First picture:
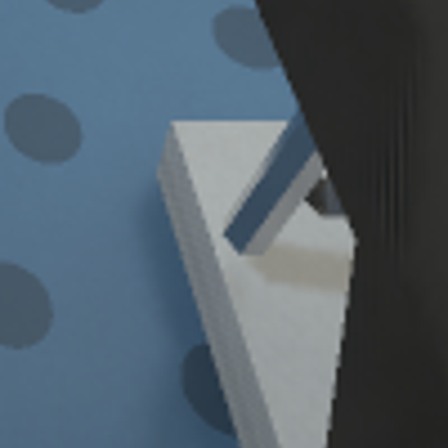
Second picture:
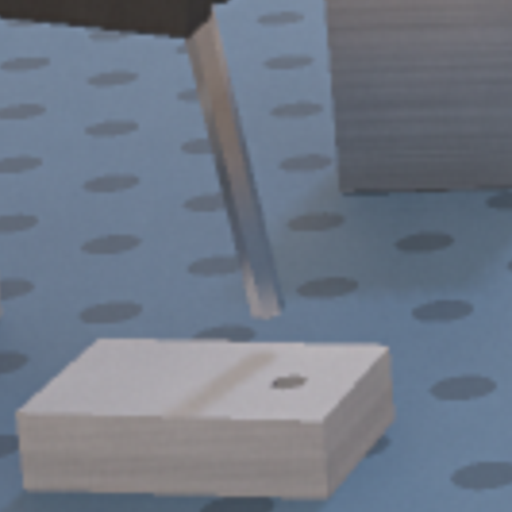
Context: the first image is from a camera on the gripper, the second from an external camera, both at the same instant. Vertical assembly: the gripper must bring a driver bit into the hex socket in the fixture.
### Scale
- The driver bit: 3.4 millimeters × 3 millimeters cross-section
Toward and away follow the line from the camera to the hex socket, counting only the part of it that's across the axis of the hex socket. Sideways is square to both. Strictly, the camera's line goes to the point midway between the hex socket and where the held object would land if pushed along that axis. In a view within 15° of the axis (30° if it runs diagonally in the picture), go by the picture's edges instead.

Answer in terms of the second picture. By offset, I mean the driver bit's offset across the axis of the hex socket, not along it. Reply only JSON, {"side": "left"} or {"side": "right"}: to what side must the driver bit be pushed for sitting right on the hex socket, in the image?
{"side": "right"}

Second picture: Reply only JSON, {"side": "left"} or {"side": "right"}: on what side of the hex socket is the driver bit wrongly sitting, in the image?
{"side": "left"}

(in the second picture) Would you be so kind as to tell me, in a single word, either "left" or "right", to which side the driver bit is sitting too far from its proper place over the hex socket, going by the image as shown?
left

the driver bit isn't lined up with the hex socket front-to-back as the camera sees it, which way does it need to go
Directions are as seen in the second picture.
forward, toward the camera

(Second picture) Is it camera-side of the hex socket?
No.

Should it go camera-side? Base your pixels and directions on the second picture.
Yes.

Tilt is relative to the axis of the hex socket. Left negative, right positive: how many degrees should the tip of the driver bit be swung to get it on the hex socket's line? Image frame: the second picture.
-8°

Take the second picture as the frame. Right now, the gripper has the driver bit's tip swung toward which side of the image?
Right
